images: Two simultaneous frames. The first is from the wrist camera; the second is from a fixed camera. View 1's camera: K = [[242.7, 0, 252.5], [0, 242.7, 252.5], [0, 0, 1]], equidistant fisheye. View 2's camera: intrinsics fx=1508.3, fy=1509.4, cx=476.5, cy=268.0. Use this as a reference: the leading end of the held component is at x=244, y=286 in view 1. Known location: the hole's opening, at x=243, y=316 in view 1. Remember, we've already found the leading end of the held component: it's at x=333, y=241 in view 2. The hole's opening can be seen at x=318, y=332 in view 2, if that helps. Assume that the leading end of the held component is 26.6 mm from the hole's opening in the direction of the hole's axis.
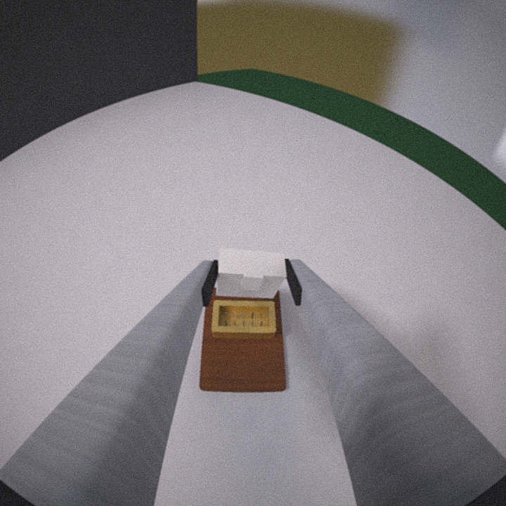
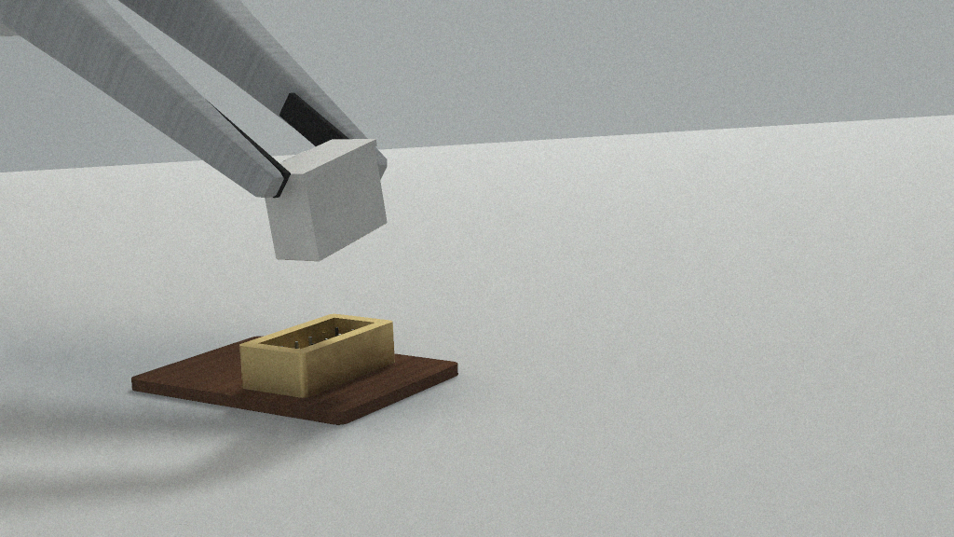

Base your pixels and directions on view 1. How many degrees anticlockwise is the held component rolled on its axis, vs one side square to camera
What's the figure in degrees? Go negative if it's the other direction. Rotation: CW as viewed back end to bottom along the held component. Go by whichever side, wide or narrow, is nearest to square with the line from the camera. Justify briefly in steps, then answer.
Across its bottom, its midline runs from x=216, y=284 to x=271, y=287
Square to the camera, that would run from x=218, y=276 to x=271, y=295
So it's rolled about 19° anticlockwise
So: 19

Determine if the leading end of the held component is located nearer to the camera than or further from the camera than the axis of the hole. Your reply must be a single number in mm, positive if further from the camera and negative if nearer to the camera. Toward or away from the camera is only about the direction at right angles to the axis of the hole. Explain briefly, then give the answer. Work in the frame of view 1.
View 1: bottom at x=244, y=286, hole at x=243, y=316
View 2: bottom at x=333, y=241, hole at x=318, y=332
Let g be the gap along the axis, d the offset away from view 1's camera, and s the offset to the right in view 1
s ≈ -0.6 mm
In view 1 it looks 17.4 mm out along the axis: 0.41 g + 0.91 d = 17.4
In view 2 it looks 24.9 mm out along the axis: 0.97 g - 0.16 d - 0.17 s = 24.9
Solving: g = 26.7 mm, d = 7.1 mm
So: 7.1

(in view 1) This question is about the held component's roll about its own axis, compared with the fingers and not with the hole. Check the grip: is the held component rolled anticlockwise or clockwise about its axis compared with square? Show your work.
Across its bottom, its midline runs from x=216, y=284 to x=271, y=287
Square in the fingers, that would run from x=216, y=283 to x=271, y=288
So it's rolled about 2° anticlockwise
So: Anticlockwise

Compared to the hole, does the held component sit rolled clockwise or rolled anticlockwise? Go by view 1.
Anticlockwise
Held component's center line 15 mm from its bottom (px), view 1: x=249, y=272
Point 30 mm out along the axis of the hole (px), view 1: x=245, y=294
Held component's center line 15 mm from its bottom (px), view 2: x=324, y=189
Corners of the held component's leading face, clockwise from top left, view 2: x=276, y=259, x=345, y=222, x=387, y=223, x=319, y=261
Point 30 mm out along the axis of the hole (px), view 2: x=311, y=227
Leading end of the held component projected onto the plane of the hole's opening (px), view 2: x=338, y=335
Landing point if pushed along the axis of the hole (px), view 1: x=243, y=306
